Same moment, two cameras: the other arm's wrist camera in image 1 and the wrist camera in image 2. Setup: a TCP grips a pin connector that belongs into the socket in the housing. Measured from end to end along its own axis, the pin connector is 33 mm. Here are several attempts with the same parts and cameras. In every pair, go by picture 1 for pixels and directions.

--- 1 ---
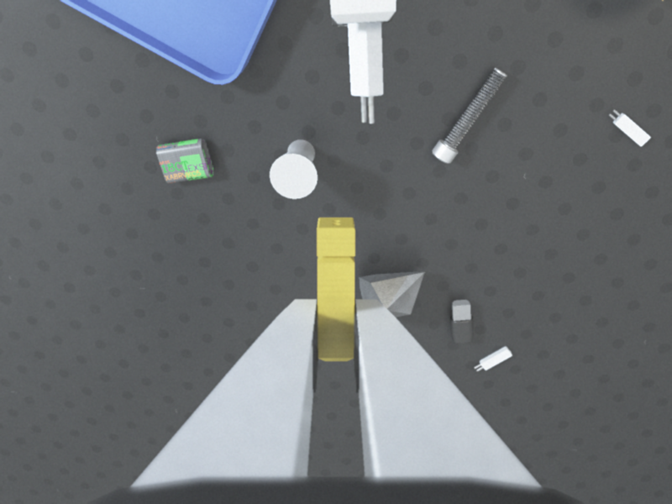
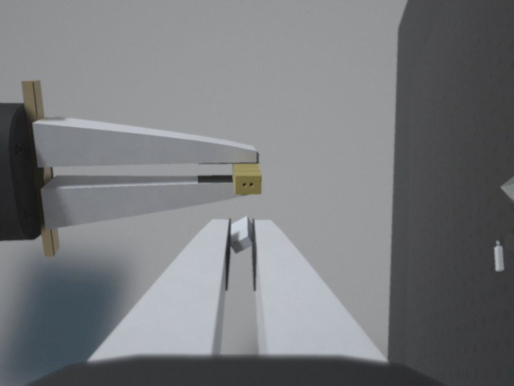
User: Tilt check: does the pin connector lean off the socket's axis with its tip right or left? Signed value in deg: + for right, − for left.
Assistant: 3.2
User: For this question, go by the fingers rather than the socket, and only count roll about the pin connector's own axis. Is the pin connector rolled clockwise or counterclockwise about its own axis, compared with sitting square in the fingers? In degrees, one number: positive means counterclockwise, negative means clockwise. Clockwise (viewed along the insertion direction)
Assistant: 30.7
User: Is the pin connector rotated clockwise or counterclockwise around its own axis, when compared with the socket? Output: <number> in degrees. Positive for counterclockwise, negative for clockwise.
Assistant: 30.7
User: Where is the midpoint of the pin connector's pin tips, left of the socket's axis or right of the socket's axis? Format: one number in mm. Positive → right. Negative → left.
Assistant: 8.6
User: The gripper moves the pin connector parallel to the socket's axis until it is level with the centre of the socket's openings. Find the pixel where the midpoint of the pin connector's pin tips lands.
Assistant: [366, 226]
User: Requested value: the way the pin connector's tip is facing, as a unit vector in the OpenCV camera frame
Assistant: [0.06, 0.94, 0.33]
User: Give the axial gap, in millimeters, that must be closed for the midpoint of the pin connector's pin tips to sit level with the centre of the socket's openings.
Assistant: 28.1 mm

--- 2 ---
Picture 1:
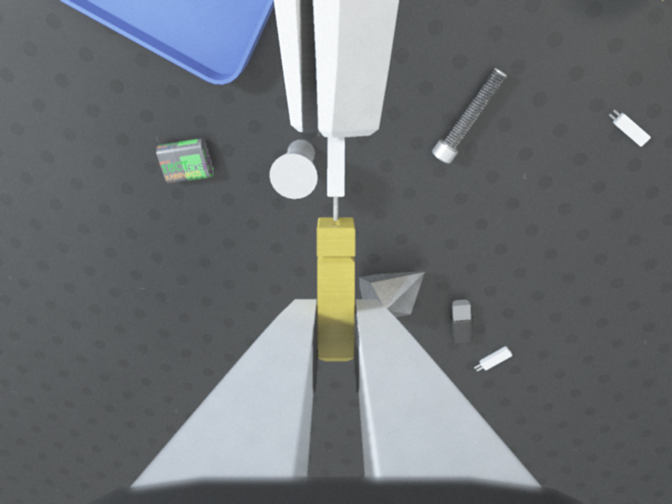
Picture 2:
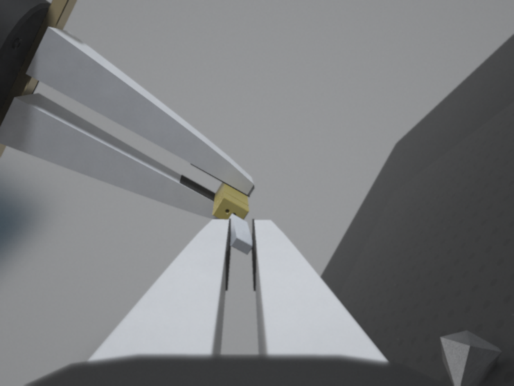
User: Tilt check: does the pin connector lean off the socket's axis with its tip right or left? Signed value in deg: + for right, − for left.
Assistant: -0.2
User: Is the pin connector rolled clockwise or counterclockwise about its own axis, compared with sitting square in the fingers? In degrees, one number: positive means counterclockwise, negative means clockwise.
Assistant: -31.6
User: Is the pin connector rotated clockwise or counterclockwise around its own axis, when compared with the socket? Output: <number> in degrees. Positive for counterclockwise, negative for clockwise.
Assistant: -1.1
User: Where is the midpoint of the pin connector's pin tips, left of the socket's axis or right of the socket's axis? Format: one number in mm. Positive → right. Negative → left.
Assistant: 0.0
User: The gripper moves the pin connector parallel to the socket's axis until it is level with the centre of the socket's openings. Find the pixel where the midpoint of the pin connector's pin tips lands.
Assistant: [336, 220]
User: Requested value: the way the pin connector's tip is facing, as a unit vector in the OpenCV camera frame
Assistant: [0.00, 0.98, 0.20]
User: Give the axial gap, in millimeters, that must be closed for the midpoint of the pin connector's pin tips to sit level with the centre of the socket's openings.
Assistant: 0.4 mm

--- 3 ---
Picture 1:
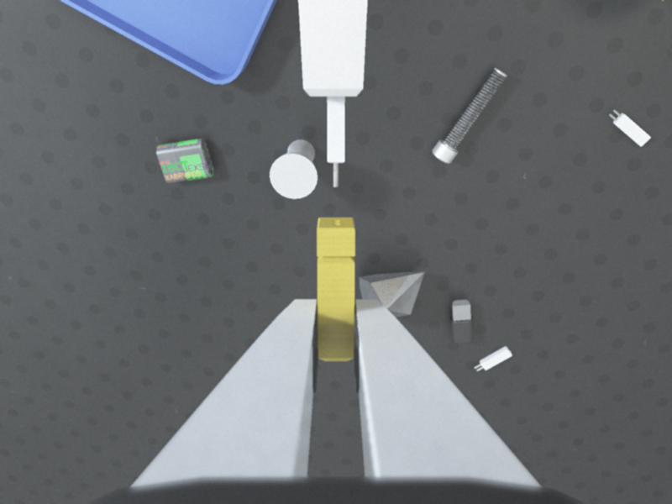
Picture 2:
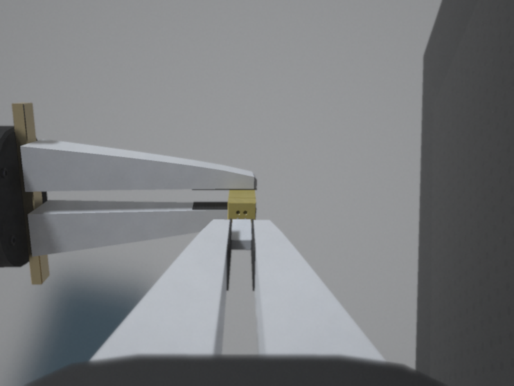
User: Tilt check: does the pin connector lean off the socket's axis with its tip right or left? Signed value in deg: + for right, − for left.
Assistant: 0.0
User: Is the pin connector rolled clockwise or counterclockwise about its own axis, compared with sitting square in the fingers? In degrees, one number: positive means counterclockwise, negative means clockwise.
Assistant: 0.0
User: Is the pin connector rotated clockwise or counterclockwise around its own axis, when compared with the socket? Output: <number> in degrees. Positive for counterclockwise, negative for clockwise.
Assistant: 0.0
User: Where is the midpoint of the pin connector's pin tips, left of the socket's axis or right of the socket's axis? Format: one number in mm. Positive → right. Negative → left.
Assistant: 0.0
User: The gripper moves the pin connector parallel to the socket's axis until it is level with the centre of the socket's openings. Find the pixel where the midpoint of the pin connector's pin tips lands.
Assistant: [336, 222]
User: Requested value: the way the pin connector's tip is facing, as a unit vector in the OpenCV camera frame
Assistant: [0.00, 0.96, 0.28]
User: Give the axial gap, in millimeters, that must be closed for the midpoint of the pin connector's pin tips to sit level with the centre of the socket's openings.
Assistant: 10.6 mm
